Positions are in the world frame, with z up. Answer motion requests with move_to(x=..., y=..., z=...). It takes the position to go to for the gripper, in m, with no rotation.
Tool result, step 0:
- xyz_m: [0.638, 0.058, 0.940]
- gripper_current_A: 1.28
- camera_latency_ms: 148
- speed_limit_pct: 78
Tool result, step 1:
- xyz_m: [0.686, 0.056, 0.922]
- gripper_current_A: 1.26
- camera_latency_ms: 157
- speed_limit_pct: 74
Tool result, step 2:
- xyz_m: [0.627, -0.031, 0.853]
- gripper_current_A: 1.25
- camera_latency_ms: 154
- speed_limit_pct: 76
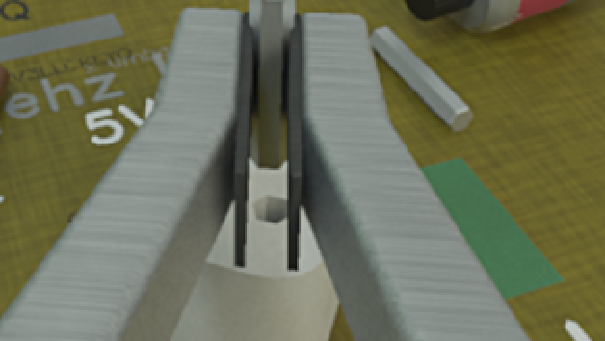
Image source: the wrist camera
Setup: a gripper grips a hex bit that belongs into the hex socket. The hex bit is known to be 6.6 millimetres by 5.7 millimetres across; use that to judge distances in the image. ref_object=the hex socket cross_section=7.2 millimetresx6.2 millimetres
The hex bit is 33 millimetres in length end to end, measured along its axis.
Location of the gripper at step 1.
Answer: [0.686, 0.056, 0.922]
